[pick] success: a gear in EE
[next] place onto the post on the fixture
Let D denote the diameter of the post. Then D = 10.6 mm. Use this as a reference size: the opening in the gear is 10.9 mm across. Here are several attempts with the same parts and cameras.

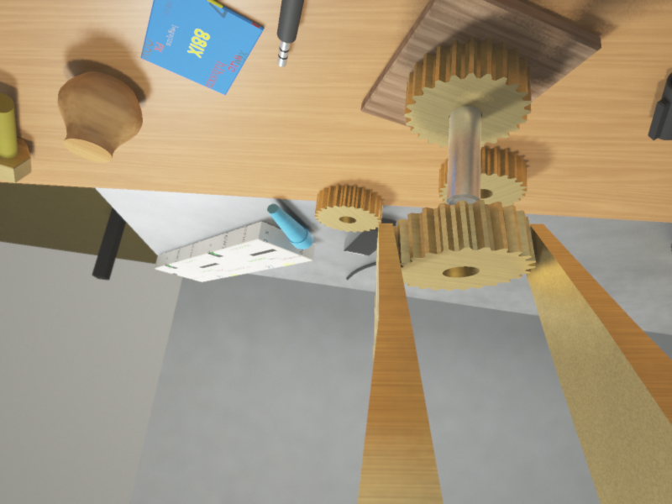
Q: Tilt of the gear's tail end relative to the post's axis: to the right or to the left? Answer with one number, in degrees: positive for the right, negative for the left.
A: 7

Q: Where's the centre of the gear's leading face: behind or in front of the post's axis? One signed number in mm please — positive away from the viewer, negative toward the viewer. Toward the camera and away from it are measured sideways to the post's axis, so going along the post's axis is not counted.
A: -1

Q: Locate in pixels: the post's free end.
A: [463, 203]

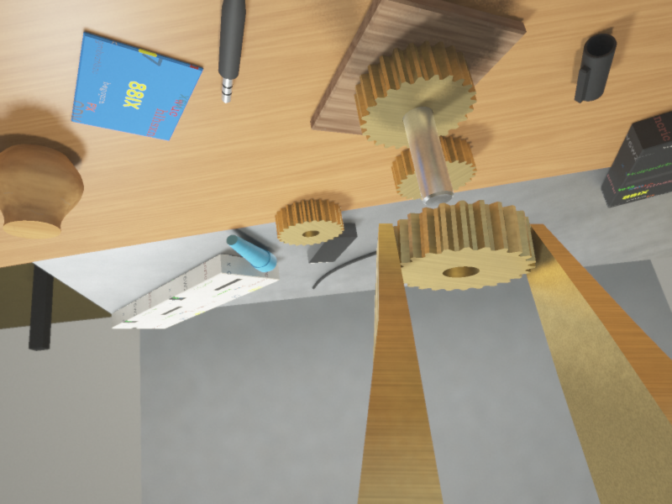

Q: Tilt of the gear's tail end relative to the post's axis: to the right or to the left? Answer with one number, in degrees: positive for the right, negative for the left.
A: -8

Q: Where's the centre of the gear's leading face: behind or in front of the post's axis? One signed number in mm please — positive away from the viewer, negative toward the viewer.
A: -4

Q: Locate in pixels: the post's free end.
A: [438, 200]

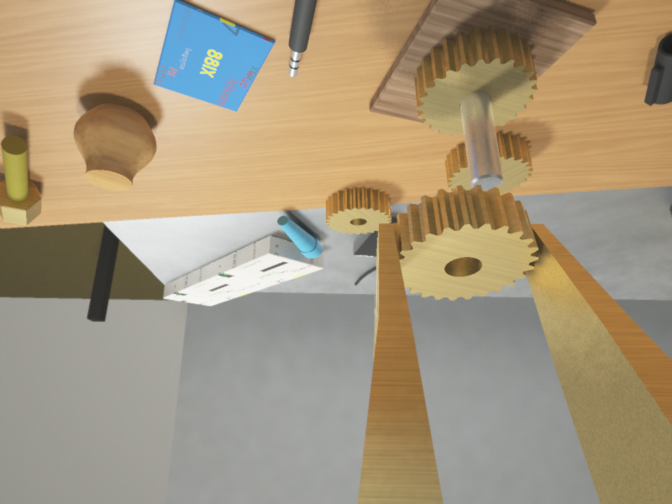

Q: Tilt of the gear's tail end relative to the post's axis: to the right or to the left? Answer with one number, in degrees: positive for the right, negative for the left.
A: 3

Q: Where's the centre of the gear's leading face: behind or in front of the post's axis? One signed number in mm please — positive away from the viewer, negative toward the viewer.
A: -7

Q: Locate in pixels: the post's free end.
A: [487, 183]

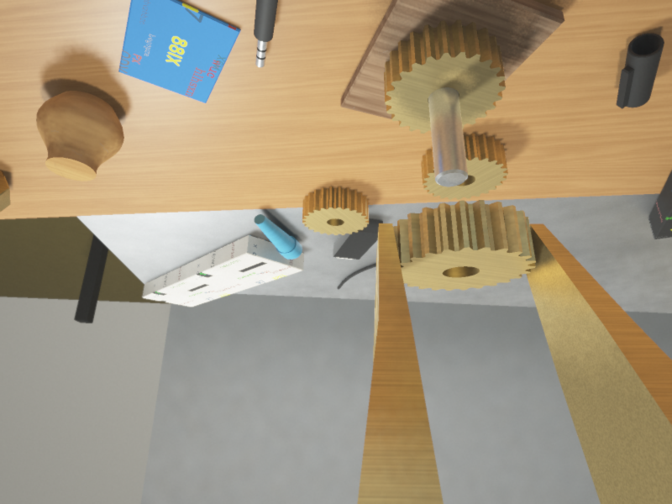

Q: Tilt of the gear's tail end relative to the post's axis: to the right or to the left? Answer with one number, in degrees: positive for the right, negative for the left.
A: 0

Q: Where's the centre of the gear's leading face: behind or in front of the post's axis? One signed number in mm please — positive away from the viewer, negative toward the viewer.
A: 0

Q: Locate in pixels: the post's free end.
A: [451, 179]
